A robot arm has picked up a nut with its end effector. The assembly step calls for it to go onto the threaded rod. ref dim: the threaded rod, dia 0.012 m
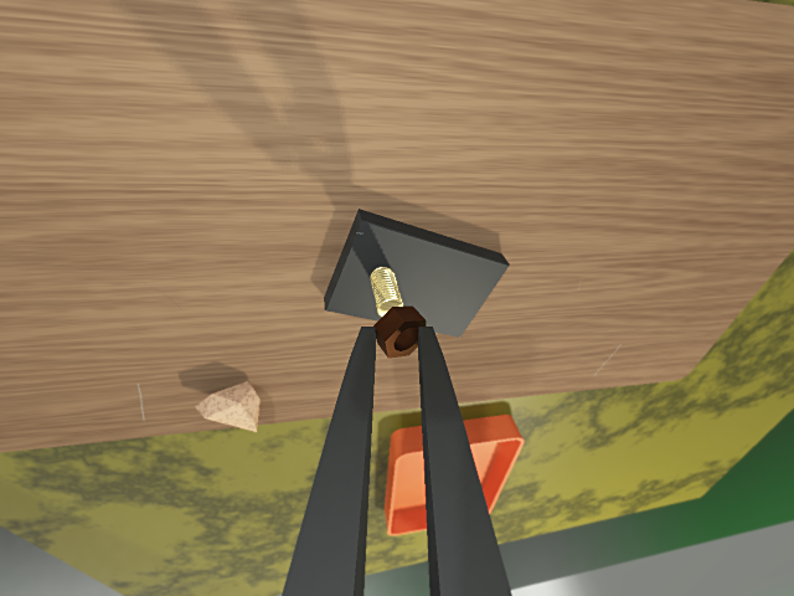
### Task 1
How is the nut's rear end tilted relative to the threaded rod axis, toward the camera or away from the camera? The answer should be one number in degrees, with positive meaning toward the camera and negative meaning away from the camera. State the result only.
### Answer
-6.2
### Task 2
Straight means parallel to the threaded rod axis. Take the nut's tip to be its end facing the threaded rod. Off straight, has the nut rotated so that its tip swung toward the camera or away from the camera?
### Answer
Toward the camera
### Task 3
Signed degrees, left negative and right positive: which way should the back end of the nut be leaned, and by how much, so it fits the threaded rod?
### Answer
-19.2°
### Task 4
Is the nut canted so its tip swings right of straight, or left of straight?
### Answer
Left
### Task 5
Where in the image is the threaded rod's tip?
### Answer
(390, 309)
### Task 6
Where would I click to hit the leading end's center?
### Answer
(394, 324)
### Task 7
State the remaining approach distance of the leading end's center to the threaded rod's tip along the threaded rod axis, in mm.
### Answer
9.4 mm
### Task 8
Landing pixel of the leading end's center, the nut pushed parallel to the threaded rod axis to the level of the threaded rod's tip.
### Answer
(390, 309)
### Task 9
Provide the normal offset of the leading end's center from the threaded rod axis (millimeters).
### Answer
0.2 mm
